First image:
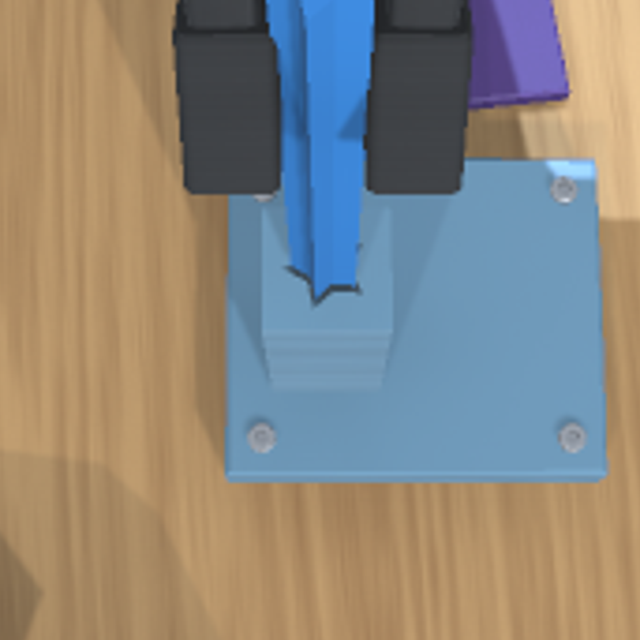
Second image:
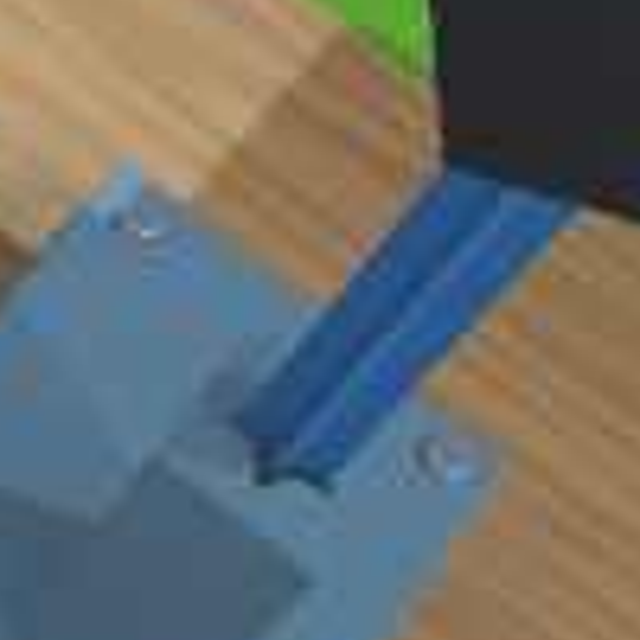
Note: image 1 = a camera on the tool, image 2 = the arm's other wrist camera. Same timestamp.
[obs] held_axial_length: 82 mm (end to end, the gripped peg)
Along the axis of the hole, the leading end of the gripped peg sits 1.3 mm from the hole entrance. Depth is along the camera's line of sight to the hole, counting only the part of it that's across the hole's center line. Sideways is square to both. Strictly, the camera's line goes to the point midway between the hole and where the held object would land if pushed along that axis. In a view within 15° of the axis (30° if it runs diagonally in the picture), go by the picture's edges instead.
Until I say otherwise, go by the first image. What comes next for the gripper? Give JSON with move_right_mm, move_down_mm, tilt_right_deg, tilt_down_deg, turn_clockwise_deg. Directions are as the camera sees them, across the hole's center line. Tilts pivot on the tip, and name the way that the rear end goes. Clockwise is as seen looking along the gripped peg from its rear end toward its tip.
{"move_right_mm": 0.1, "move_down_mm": 0.0, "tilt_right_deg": 0, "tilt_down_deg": 0, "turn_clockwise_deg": 0}
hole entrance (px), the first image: [326, 268]
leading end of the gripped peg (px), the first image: [326, 265]
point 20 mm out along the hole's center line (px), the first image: [327, 222]
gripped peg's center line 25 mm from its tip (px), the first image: [326, 204]
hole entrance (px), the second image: [290, 441]
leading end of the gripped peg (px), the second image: [296, 434]
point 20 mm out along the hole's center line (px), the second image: [395, 319]
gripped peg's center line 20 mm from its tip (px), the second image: [401, 311]
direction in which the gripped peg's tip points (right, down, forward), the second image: [-0.48, 0.39, 0.79]
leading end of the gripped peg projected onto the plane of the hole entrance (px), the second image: [290, 442]
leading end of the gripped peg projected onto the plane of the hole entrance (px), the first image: [326, 268]
